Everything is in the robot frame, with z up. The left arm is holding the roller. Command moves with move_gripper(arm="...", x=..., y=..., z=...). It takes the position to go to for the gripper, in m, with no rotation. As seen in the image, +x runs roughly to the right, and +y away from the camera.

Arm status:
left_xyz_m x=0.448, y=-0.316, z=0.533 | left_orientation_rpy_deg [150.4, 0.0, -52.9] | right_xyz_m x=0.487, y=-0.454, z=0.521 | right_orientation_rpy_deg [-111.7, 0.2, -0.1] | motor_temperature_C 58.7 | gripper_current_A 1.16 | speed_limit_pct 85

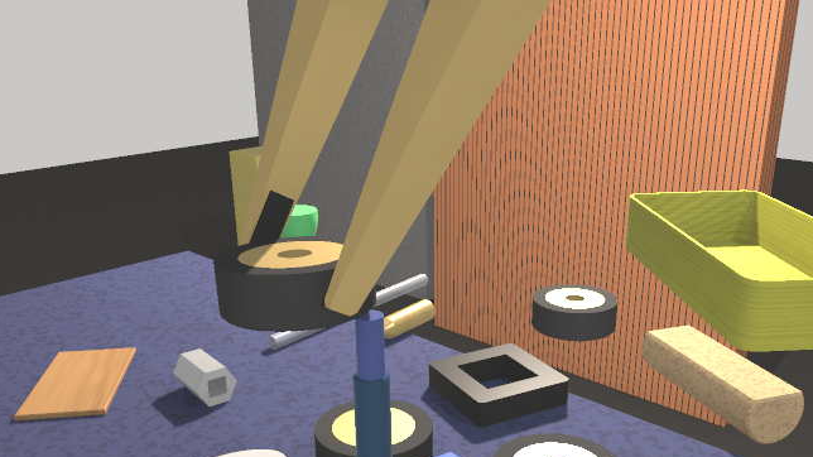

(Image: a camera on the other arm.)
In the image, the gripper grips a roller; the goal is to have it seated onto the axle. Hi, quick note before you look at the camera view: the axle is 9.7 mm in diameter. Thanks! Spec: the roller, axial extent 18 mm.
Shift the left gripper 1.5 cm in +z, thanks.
move_gripper(arm="left", x=0.448, y=-0.316, z=0.548)
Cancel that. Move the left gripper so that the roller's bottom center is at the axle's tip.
move_gripper(arm="left", x=0.471, y=-0.318, z=0.530)
